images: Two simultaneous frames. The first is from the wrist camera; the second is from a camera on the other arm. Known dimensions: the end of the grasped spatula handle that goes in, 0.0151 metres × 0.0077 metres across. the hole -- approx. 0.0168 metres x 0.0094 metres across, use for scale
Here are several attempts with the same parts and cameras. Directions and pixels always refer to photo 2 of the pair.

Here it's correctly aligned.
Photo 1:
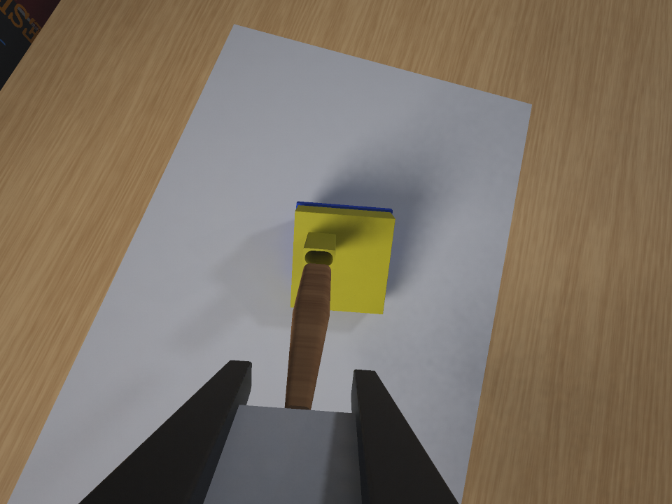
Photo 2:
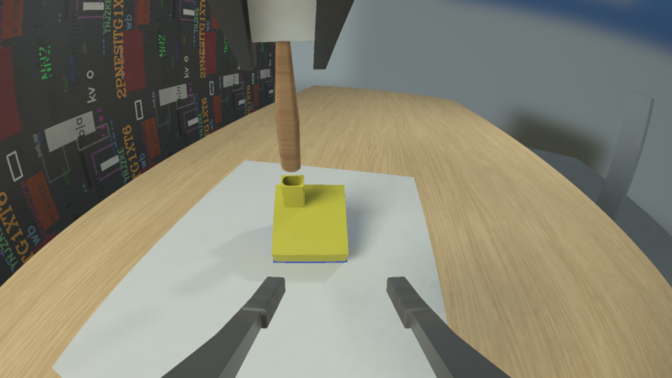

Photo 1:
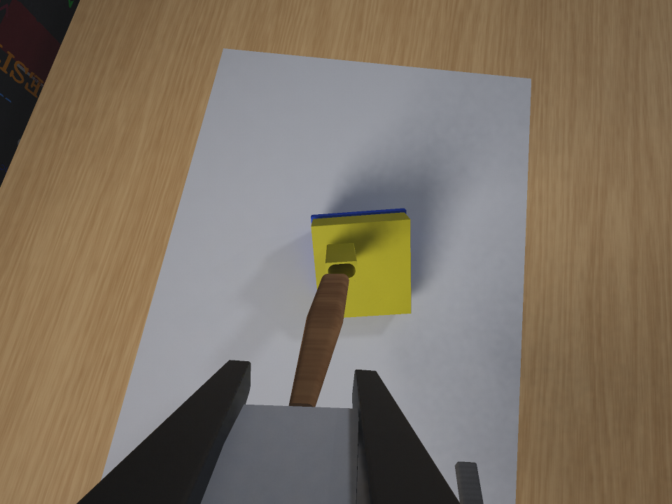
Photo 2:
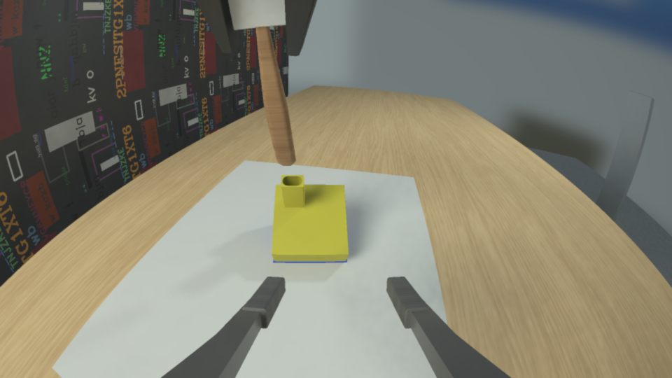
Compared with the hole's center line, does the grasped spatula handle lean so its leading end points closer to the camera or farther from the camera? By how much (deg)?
Closer, 5.0 degrees
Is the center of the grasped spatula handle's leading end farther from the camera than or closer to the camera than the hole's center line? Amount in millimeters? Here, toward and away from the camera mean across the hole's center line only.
Farther, 4.1 mm
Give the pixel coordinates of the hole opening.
(292, 180)
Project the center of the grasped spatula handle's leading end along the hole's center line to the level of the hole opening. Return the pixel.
(288, 177)
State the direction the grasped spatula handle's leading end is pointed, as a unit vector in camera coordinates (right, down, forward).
[-0.01, 0.56, 0.83]

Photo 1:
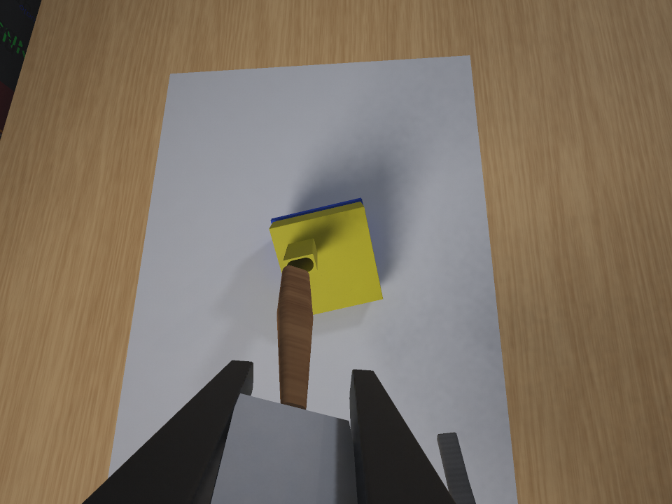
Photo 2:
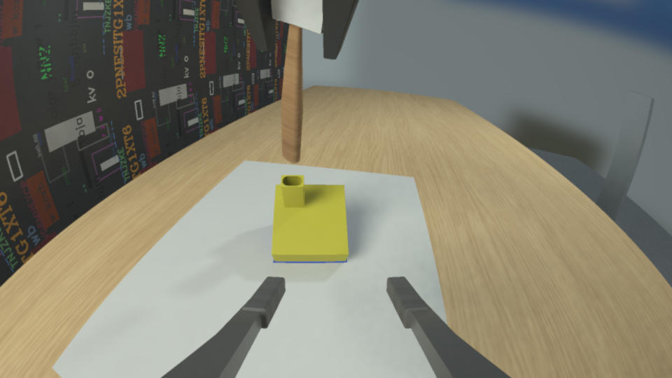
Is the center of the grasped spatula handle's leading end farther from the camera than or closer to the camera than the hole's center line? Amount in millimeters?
Farther, 4.7 mm
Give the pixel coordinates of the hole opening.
(292, 180)
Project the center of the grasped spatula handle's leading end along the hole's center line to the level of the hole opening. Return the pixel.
(292, 176)
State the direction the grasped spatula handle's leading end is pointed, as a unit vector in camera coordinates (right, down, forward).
[-0.14, 0.50, 0.86]

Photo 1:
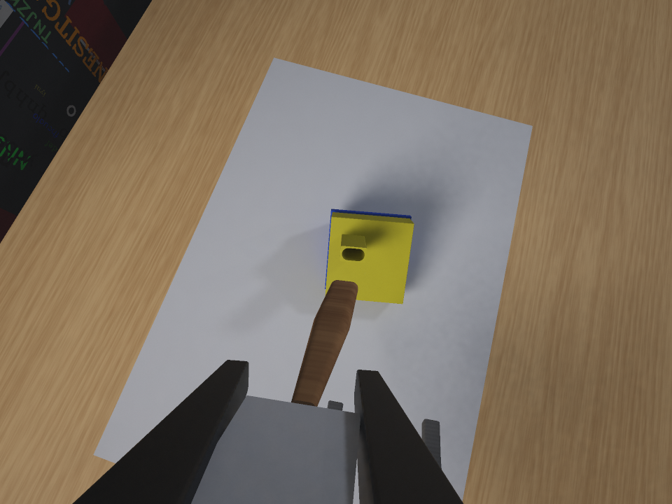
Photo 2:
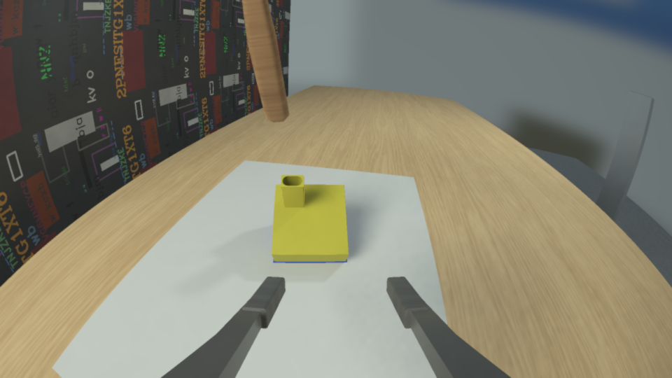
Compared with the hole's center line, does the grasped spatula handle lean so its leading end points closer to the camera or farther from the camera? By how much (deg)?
Closer, 4.6 degrees
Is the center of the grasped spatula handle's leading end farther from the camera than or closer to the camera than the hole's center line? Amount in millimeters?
Farther, 2.8 mm
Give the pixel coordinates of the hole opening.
(292, 180)
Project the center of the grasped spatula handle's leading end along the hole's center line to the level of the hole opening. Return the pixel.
(285, 178)
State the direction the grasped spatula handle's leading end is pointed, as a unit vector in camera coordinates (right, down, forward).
[0.02, 0.55, 0.83]
